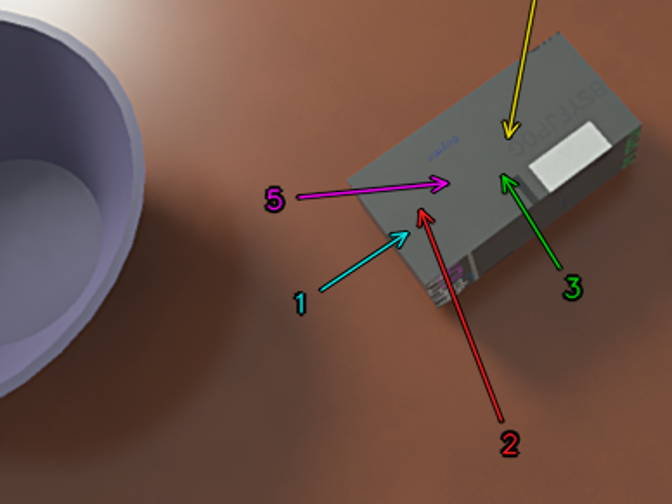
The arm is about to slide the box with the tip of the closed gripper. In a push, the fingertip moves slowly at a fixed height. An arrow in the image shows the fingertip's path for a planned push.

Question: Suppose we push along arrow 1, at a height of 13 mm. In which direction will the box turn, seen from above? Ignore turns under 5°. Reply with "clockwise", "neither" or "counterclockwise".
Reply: neither
